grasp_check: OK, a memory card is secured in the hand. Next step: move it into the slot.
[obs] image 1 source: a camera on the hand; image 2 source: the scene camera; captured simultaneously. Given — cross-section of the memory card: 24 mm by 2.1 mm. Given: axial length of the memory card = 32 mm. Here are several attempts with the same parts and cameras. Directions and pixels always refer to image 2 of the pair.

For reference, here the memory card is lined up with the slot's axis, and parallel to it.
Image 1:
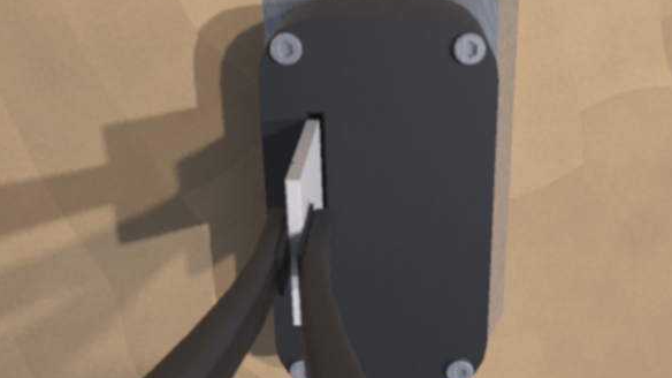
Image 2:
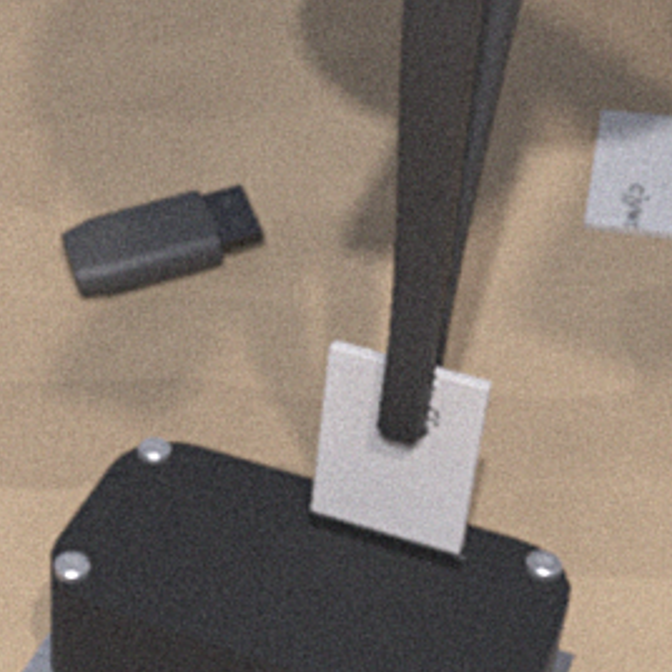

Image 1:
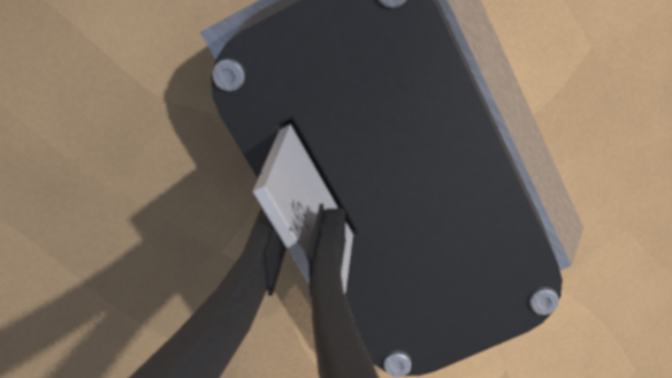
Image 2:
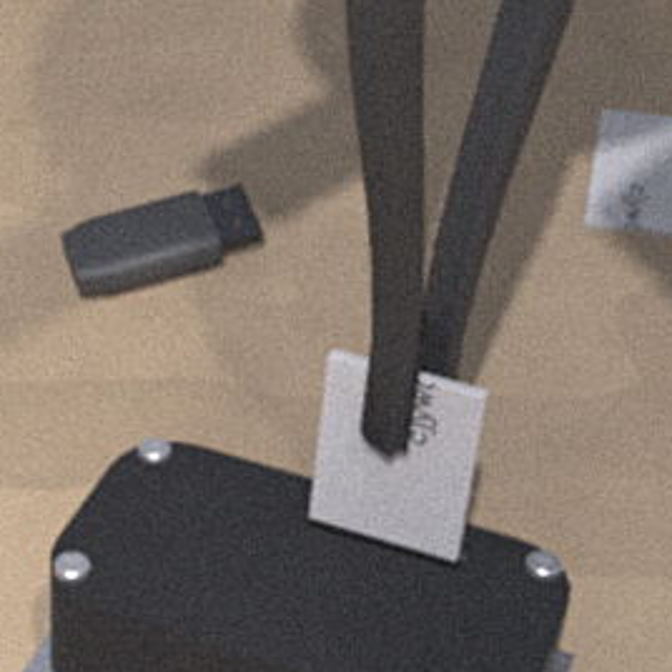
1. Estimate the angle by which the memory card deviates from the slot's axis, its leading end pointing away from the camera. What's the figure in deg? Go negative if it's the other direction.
0

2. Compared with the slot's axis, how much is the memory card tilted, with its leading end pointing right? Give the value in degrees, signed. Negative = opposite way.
0
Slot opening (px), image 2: (384, 540)
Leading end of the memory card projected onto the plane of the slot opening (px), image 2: (383, 539)

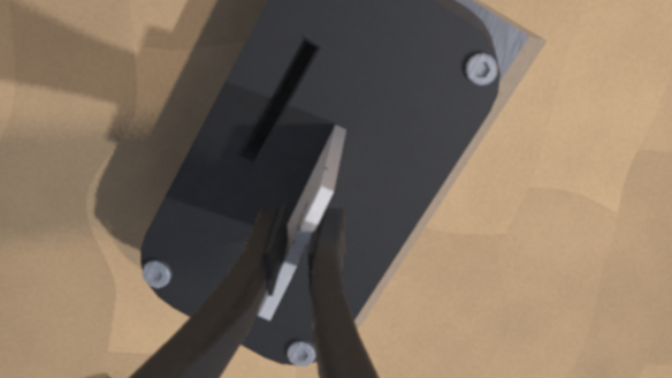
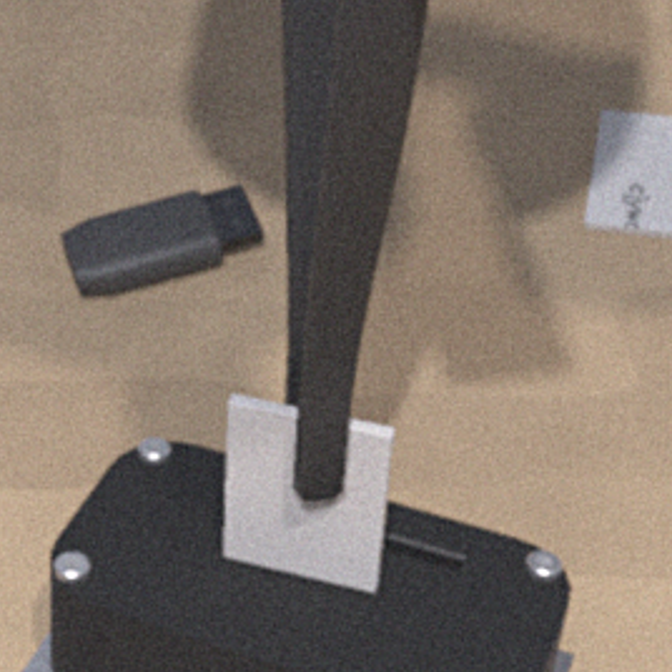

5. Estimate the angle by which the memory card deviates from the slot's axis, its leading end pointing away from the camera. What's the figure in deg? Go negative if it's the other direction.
4

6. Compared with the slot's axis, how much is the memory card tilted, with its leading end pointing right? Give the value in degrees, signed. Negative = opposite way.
2
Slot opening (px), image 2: (384, 540)
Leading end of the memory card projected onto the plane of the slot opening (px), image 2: (300, 572)
